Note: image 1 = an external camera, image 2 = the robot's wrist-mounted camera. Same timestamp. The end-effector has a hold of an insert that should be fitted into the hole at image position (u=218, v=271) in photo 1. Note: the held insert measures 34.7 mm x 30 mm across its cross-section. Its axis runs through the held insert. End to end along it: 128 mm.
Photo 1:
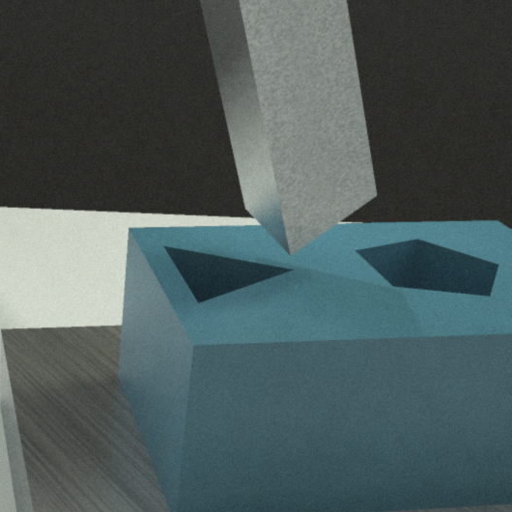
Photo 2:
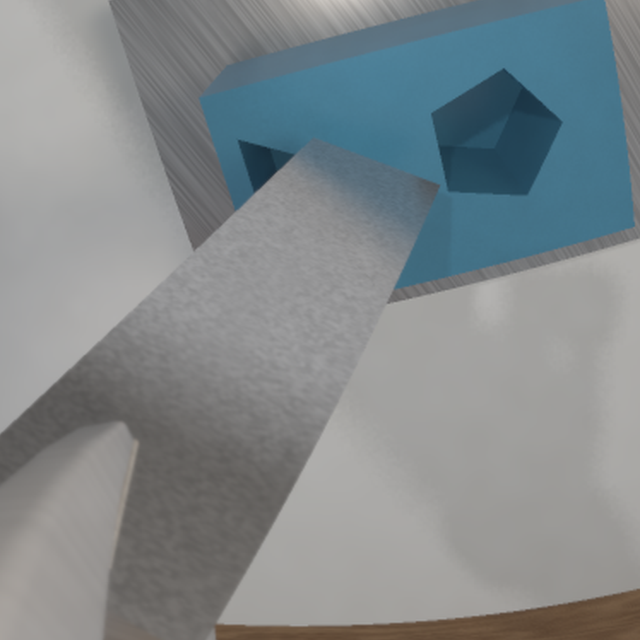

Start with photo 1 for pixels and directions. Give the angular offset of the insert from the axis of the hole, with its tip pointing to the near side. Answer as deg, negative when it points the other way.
-6
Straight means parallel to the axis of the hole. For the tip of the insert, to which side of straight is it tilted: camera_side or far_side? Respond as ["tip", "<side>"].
["tip", "far_side"]
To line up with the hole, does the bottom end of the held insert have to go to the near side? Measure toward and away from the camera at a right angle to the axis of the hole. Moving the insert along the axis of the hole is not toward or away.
yes
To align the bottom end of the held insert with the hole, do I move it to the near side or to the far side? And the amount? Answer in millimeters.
7 mm to the near side
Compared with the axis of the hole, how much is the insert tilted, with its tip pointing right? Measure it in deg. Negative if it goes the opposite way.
+17
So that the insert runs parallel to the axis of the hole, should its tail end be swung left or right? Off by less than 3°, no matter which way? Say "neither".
right
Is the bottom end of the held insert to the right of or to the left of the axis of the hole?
right
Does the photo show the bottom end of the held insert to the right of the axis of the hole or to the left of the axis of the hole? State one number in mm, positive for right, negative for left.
+20
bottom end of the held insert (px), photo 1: (303, 219)
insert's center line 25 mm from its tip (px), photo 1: (286, 129)
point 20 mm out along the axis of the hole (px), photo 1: (226, 200)
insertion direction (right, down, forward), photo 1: [-0.03, 0.92, 0.40]
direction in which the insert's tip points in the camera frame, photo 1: [0.28, 0.87, 0.40]
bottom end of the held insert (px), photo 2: (365, 194)
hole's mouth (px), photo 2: (290, 189)
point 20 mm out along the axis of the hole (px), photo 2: (285, 217)
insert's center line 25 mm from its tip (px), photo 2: (335, 237)
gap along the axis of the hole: 15 mm
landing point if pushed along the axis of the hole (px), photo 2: (363, 175)
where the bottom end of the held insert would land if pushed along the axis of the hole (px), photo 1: (295, 271)
